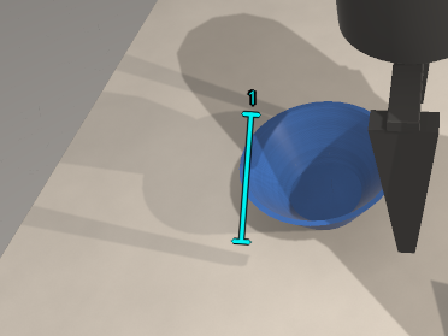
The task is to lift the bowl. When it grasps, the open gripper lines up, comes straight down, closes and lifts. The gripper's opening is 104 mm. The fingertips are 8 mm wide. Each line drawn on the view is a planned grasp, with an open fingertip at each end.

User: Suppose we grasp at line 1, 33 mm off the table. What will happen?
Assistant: It slips out as the fingers close.
